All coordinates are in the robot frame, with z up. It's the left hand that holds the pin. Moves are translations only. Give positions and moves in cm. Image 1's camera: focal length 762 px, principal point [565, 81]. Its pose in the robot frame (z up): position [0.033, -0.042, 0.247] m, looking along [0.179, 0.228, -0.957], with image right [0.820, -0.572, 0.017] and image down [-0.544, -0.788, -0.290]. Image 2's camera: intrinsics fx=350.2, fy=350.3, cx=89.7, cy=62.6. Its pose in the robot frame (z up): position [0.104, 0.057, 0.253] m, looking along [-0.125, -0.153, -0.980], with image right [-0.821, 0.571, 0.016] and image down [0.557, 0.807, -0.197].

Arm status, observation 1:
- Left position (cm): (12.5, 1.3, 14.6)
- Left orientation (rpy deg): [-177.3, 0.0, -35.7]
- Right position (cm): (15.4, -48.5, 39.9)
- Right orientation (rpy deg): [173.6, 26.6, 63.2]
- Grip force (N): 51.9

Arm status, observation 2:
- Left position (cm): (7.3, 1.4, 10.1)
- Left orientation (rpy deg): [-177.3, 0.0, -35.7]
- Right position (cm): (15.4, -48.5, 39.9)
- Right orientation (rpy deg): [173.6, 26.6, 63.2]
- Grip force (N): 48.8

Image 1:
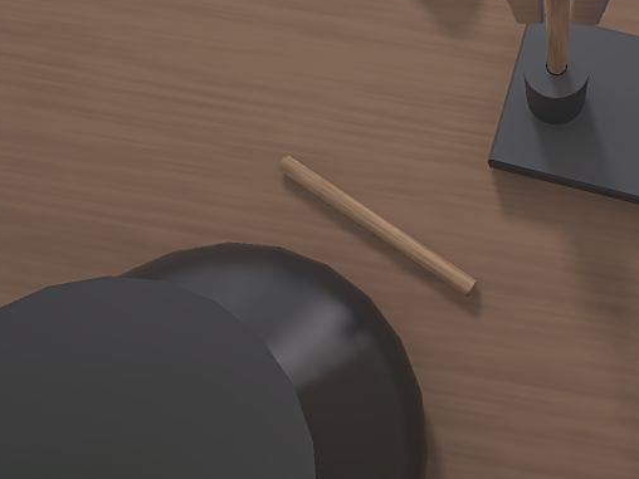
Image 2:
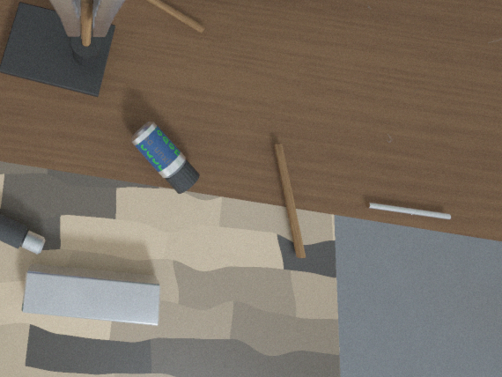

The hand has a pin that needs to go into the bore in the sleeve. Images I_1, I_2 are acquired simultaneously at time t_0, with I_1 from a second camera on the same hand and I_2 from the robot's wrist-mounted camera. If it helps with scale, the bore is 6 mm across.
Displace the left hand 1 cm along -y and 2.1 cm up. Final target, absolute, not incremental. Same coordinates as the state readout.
(7.3, 0.4, 12.2)

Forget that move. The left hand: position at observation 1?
(12.5, 1.3, 14.6)

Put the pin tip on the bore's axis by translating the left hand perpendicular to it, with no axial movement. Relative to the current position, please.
(0.0, 0.0, 0.0)

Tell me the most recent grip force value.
48.8 N
